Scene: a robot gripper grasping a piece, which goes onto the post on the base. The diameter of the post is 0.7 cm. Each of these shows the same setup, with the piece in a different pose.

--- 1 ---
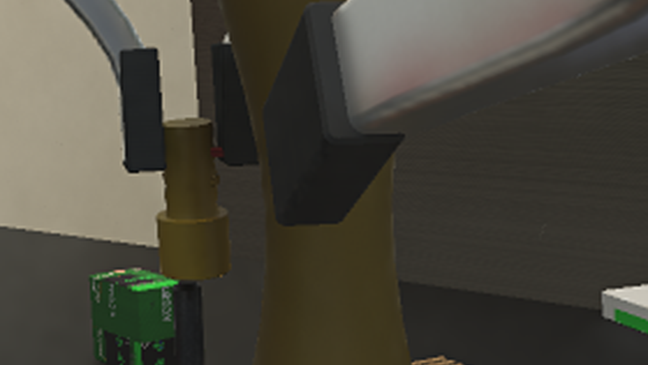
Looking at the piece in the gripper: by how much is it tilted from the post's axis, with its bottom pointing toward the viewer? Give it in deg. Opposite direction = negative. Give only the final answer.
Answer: -5.5
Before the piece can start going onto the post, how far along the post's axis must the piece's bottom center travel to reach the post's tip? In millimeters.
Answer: 3.0 mm

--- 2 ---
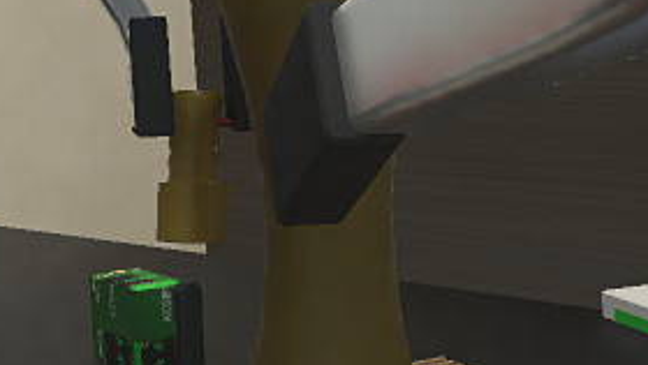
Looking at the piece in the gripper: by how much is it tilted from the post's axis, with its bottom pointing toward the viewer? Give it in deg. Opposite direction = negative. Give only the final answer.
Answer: 6.5
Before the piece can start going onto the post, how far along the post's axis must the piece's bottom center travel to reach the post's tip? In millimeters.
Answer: 9.5 mm

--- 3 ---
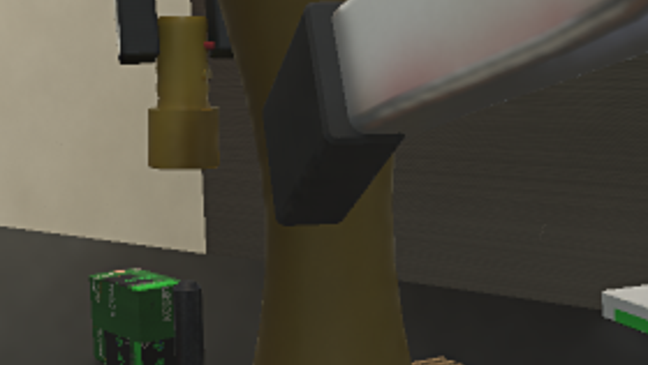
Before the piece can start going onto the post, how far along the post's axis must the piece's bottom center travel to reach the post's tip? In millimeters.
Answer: 26.9 mm

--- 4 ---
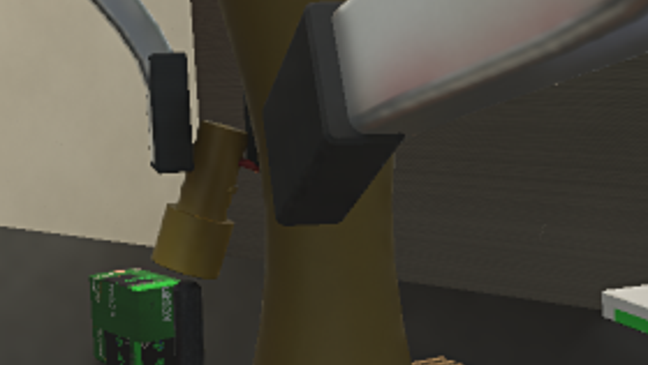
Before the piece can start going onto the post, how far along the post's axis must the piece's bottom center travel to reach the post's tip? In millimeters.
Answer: 2.8 mm
